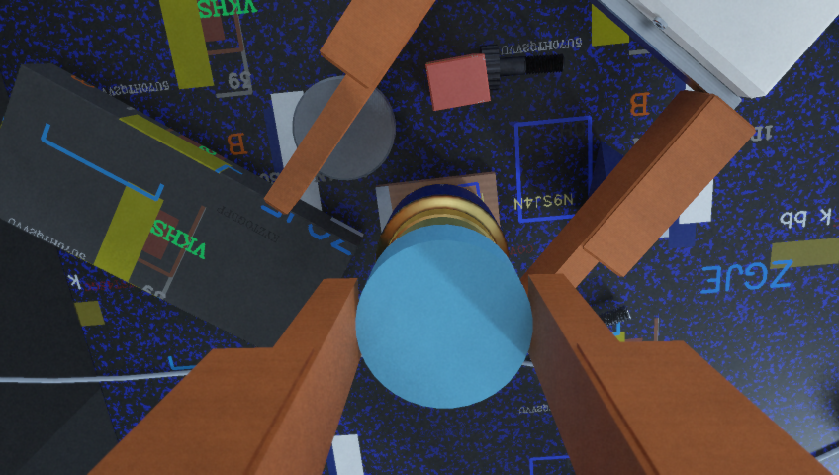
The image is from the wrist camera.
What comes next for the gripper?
It's lined up and straight, so slide it straight on.
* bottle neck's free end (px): (442, 273)
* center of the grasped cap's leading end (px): (443, 299)
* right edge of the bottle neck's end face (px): (500, 272)
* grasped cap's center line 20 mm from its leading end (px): (443, 321)
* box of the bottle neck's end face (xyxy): [384, 216, 500, 328]
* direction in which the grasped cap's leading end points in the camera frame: [0.04, -0.21, 0.98]
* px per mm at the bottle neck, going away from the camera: 2.6
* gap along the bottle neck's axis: 32.2 mm
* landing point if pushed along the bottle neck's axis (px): (442, 273)
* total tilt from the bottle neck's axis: 0.0°
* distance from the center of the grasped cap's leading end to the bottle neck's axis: 0.2 mm
